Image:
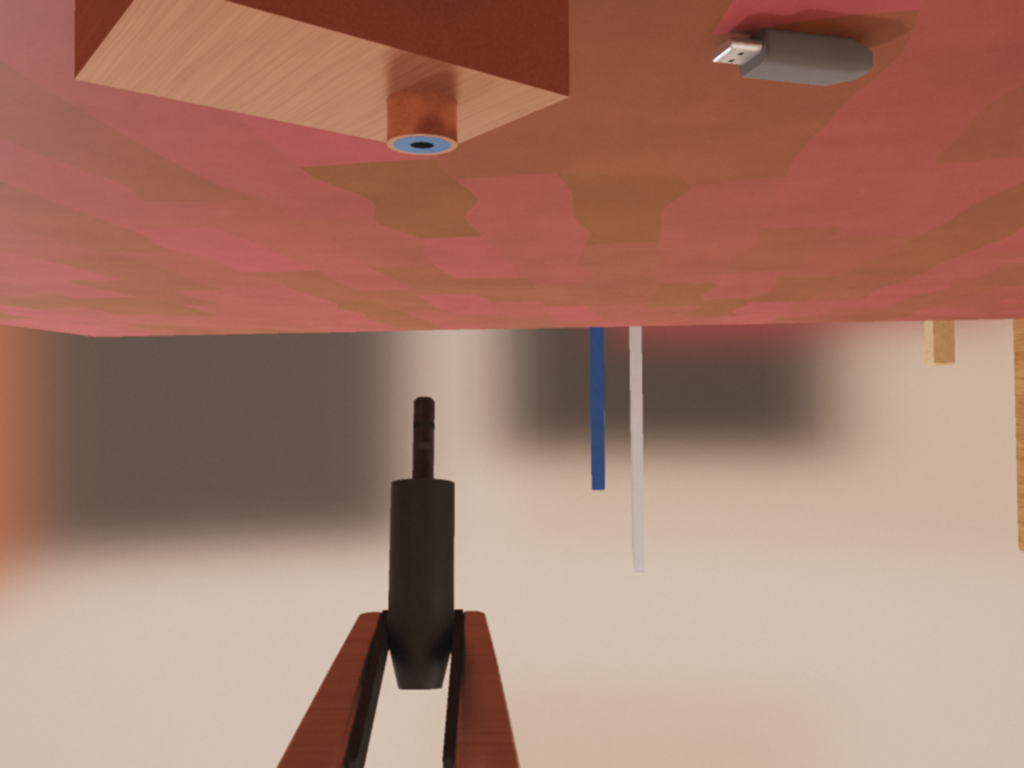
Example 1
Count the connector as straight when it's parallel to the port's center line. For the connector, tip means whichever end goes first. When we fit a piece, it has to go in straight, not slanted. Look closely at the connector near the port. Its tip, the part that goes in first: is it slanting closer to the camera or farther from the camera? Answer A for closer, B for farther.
B

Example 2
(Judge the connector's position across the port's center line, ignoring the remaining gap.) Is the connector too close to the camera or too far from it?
Too far

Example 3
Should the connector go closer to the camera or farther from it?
Closer
